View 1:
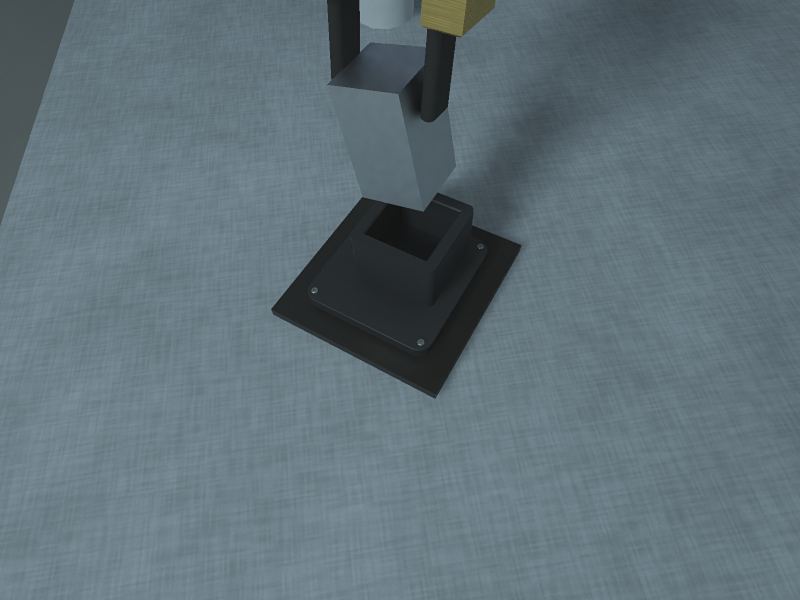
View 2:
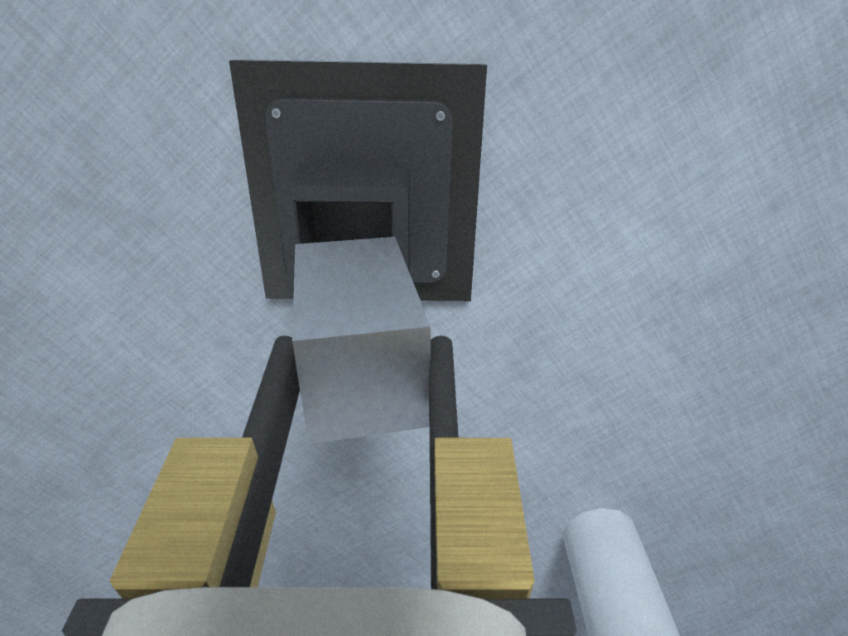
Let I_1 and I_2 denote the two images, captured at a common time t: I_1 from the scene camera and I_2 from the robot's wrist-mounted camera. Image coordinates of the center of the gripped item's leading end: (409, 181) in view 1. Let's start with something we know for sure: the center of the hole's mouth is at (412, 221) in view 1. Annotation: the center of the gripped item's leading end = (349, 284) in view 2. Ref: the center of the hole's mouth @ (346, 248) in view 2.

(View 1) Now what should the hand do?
Swing the gripped item's rear end 9° right and 7° to the near side, pivoting on its tip. Shift the gripped item 1.1 mm right and 6.3 mm to the near side. Then slide it straight in.
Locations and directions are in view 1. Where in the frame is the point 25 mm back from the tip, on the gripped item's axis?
(400, 141)
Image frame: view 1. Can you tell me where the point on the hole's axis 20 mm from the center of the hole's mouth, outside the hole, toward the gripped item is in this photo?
(412, 196)
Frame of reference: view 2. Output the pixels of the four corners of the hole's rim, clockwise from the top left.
(295, 202), (391, 204), (392, 289), (304, 288)
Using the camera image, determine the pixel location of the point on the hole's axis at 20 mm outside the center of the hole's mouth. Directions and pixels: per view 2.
(339, 267)
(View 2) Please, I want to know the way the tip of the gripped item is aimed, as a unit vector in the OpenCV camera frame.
[-0.20, -0.51, 0.84]
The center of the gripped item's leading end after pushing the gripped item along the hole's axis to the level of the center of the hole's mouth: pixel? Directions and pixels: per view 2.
(356, 258)
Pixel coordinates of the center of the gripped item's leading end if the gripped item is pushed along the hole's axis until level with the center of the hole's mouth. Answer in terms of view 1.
(410, 213)
